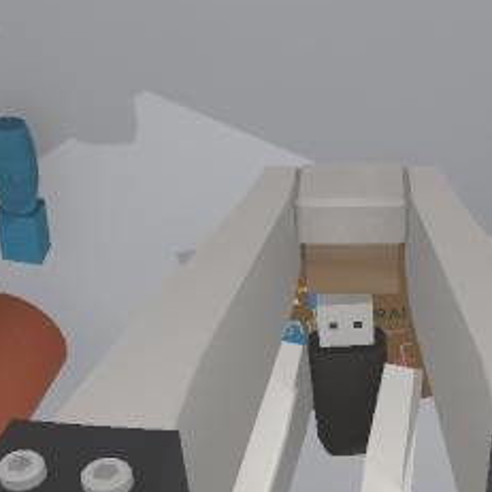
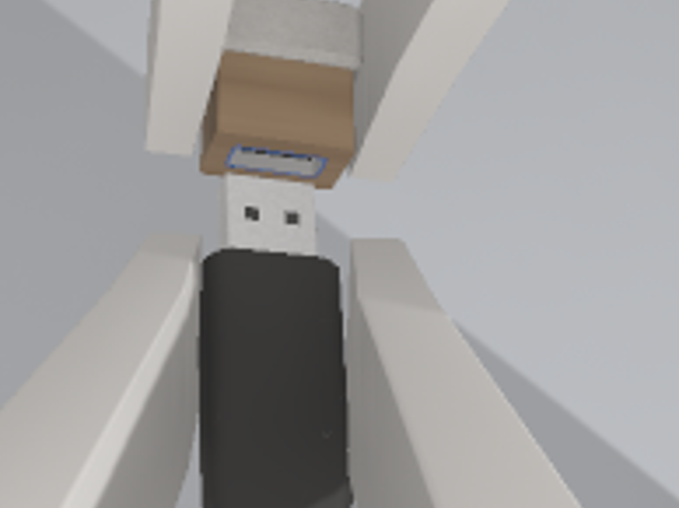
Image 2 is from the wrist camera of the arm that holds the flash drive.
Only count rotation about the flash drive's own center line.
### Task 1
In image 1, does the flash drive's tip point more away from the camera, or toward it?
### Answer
Toward

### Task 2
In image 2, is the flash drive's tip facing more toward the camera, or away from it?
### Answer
Away

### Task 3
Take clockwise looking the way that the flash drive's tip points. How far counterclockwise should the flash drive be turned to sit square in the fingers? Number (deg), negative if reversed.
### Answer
18
